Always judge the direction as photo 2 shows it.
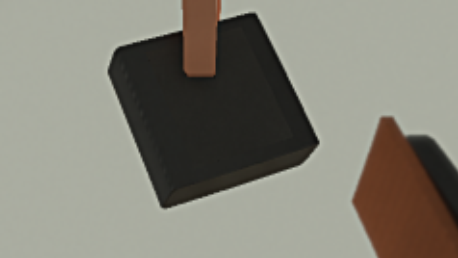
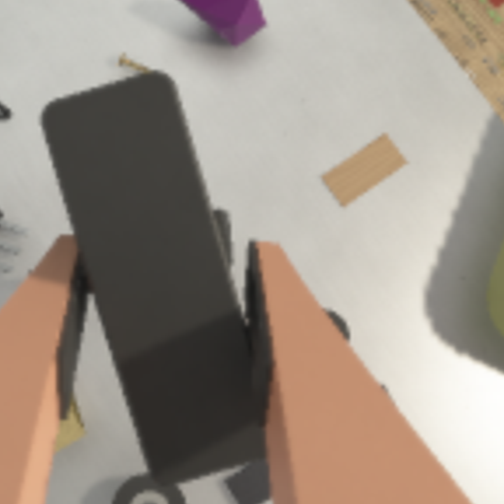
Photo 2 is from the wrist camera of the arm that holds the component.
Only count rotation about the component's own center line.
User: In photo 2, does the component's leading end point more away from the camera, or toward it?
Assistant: away

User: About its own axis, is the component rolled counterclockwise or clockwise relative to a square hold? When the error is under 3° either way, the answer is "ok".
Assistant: counterclockwise

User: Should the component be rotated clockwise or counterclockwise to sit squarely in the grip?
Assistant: clockwise
